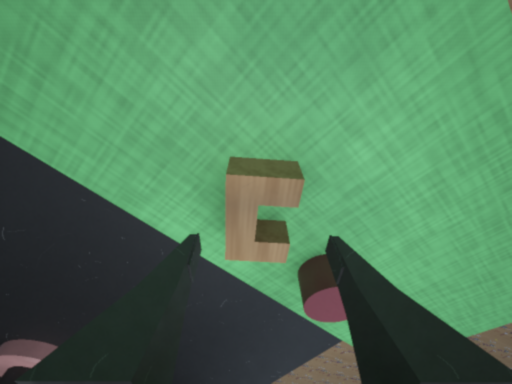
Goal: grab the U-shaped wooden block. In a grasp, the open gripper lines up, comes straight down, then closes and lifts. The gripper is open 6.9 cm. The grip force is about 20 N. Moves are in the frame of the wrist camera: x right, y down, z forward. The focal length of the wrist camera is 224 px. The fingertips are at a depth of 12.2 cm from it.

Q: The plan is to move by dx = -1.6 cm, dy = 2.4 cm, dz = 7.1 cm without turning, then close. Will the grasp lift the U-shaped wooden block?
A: No

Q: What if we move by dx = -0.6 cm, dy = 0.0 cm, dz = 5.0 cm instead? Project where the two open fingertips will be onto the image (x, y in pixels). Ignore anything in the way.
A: (208, 226) and (298, 228)

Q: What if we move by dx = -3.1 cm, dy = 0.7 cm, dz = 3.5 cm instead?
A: (168, 239) and (266, 241)

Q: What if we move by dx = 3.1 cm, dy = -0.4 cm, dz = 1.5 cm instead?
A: (257, 228) and (369, 230)

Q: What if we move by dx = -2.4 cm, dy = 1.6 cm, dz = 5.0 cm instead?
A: (185, 248) and (274, 249)

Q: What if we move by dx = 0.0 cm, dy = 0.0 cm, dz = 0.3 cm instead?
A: (202, 239) and (325, 241)

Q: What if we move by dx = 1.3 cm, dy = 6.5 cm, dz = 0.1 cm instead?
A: (225, 359) and (350, 360)

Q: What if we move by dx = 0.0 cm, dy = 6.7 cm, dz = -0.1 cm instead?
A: (200, 367) and (327, 367)

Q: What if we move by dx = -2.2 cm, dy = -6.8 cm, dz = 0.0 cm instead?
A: (159, 115) and (286, 118)
